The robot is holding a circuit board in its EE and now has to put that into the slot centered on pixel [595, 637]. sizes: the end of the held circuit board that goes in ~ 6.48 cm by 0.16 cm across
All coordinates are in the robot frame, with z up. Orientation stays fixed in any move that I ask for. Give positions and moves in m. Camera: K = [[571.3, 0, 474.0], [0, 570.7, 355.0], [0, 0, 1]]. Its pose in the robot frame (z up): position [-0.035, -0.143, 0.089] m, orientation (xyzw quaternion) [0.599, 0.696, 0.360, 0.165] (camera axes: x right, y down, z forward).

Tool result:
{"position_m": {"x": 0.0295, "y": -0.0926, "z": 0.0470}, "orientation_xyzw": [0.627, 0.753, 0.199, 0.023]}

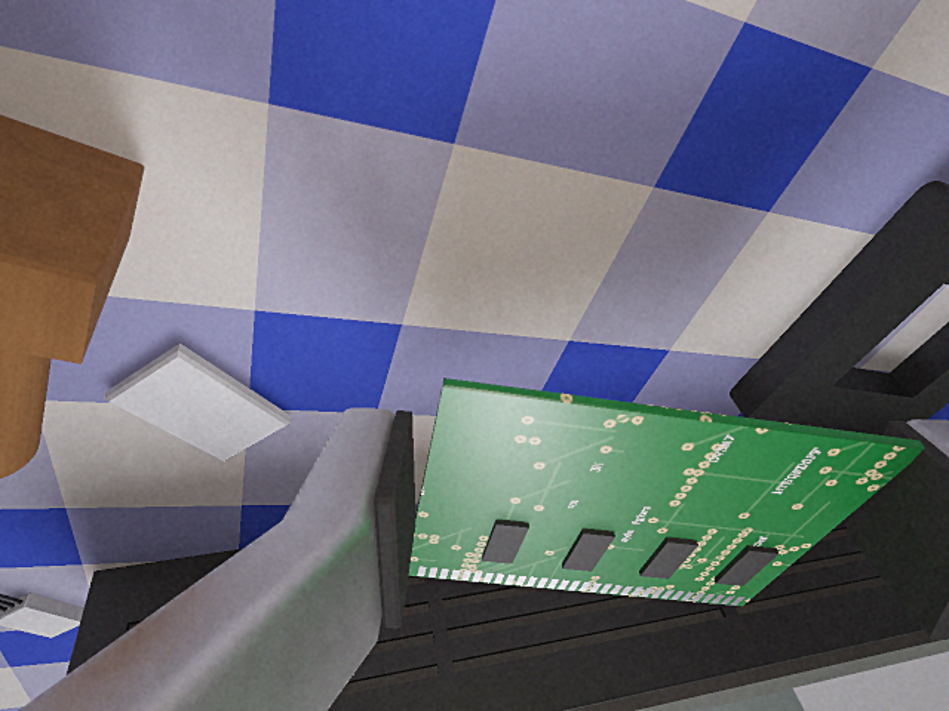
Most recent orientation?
[0.627, 0.753, 0.199, 0.023]
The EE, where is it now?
{"x": 0.0295, "y": -0.0926, "z": 0.0470}
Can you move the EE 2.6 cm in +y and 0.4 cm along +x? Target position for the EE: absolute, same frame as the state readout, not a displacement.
{"x": 0.0335, "y": -0.0666, "z": 0.0470}
